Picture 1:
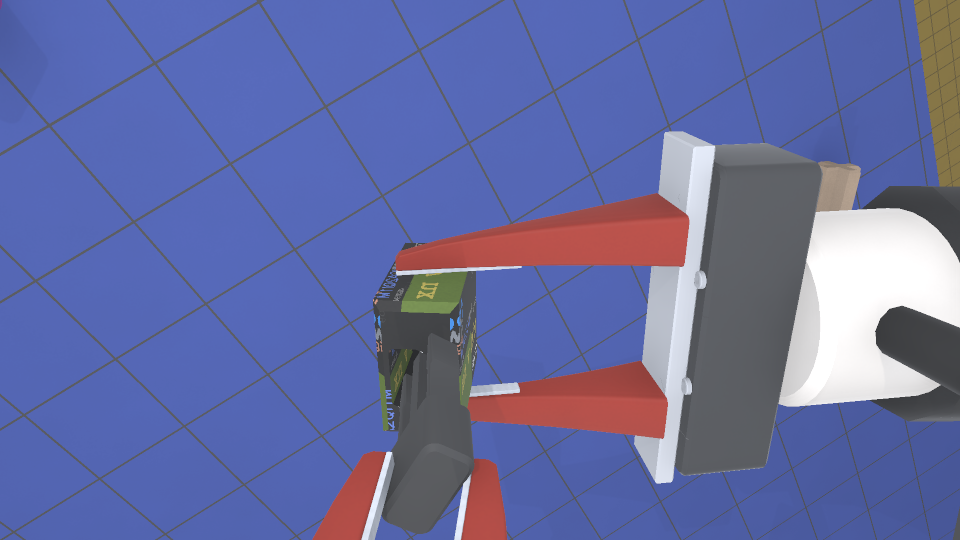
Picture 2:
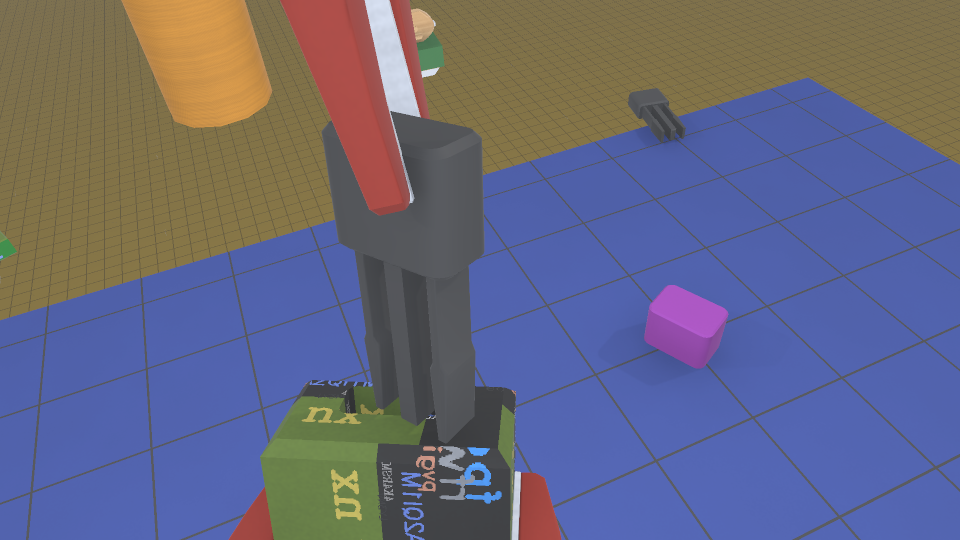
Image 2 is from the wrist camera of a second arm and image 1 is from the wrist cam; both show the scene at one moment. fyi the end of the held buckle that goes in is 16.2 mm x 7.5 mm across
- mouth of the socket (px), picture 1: (406, 378)
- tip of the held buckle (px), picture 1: (430, 361)
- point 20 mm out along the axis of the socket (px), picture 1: (389, 425)
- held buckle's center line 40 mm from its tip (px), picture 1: (427, 468)
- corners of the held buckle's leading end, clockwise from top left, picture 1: (430, 332), (457, 345), (429, 390), (402, 378)
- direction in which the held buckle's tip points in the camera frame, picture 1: [-0.06, -0.38, 0.92]
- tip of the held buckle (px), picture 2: (424, 410)
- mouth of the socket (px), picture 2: (392, 400)
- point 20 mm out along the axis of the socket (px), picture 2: (384, 295)
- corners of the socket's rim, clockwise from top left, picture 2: (350, 385), (445, 389), (438, 417), (336, 412)
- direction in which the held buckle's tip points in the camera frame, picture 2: [0.02, 0.86, 0.51]
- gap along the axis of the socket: 3.0 mm
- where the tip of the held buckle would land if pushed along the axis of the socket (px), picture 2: (425, 426)
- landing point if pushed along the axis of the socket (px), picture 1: (431, 355)
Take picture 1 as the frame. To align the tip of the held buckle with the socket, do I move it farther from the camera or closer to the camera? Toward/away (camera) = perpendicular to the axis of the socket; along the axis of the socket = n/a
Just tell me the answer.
farther
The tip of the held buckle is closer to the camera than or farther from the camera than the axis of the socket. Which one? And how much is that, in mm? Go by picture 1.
closer, 8.8 mm
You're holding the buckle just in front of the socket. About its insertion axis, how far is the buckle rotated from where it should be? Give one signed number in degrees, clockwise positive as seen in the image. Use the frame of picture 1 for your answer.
+31°
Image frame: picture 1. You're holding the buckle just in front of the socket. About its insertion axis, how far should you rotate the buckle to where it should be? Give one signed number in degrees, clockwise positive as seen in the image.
-31°
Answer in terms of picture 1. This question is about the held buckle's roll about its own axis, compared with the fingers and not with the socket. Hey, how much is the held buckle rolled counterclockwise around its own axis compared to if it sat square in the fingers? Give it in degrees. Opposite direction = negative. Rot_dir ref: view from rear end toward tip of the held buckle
-31
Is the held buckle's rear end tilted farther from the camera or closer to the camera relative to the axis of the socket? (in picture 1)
closer
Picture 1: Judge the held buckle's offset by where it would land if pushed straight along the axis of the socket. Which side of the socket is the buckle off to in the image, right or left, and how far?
Right, 4.3 mm
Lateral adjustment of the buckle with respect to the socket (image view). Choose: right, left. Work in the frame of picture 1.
Left
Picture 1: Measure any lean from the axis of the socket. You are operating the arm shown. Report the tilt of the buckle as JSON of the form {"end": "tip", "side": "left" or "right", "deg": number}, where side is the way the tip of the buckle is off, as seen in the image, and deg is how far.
{"end": "tip", "side": "left", "deg": 8}
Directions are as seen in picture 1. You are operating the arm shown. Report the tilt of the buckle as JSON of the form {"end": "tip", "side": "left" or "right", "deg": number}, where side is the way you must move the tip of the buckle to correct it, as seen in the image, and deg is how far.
{"end": "tip", "side": "right", "deg": 8}
